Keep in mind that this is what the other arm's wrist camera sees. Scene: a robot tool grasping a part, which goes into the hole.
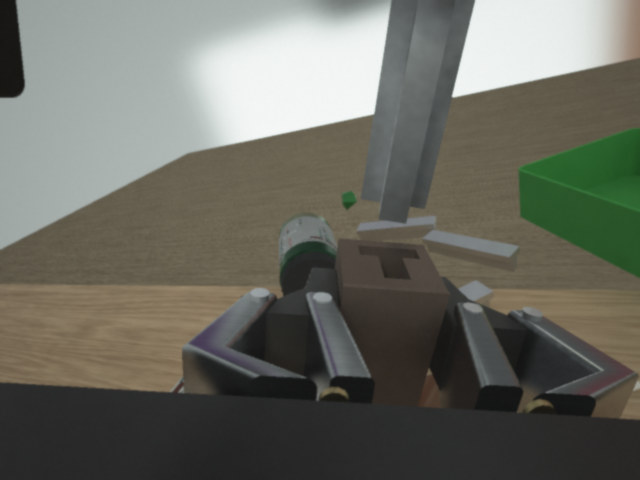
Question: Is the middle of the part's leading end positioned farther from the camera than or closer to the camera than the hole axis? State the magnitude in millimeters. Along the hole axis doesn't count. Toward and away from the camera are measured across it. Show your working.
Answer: Leading end at [392, 208], hole at [392, 262]
Gap along the axis ≈ 16.4 mm
Pushed straight in, it lands at [382, 264]
Its miss has a component of 3.9 px closer to the camera
Scale that way ≈ 1.72 px/mm
Offset = 3.9 / 1.72 = 2.3 mm
So: 2.3 mm closer

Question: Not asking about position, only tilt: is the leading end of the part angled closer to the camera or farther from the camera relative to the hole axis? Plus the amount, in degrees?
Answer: 1° farther

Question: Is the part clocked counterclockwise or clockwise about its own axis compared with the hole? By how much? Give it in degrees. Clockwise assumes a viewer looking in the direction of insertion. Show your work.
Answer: Across its leading end, its midline runs from [359, 203] to [426, 213]
Matched to the hole, that would run from [359, 205] to [425, 211]
So it's rolled about 10° clockwise
So: 10° clockwise
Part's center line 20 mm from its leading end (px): [408, 128]
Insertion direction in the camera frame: [-0.08, 0.89, 0.44]
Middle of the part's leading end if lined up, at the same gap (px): [402, 207]
